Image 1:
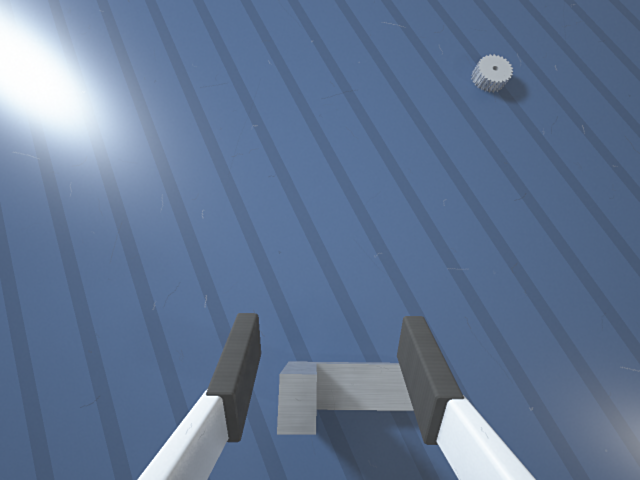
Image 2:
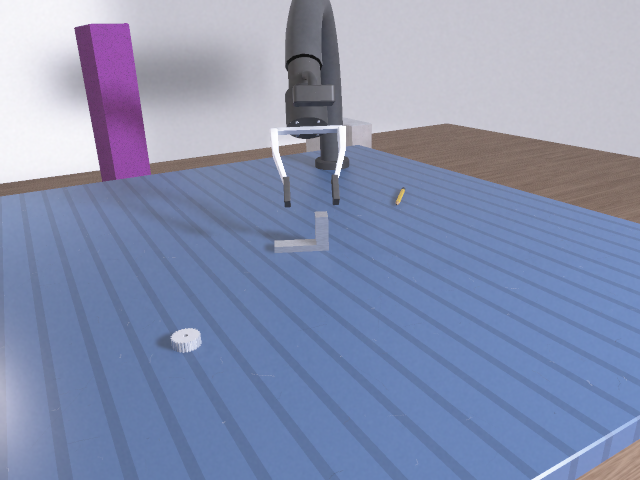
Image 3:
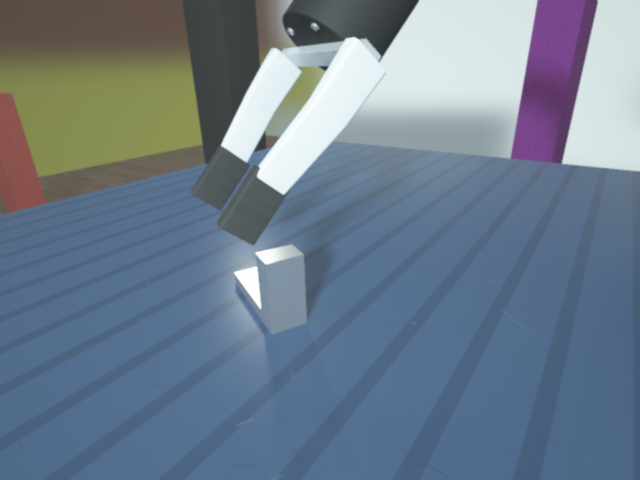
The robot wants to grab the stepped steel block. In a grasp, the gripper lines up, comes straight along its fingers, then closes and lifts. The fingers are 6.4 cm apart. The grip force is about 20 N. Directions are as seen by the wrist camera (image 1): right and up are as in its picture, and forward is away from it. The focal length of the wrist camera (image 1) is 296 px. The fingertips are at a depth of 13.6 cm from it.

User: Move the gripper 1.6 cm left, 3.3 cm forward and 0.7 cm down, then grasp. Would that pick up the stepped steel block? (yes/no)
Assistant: no
